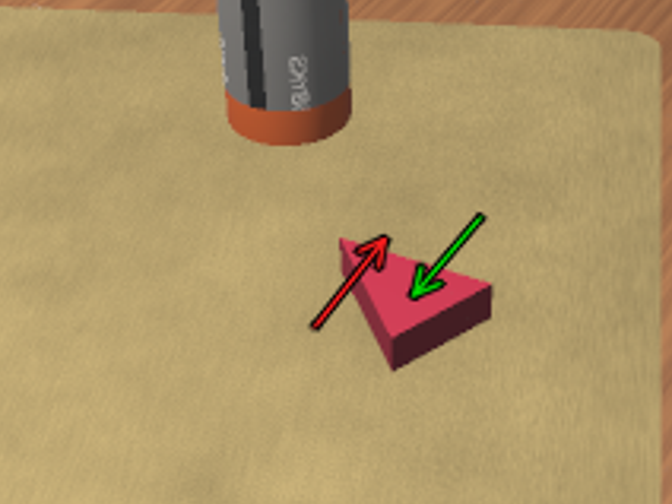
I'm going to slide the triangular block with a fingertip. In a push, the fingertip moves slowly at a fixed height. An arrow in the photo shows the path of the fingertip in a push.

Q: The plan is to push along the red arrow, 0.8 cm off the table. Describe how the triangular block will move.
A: It slides, and turns clockwise by about 30° (seen from above).
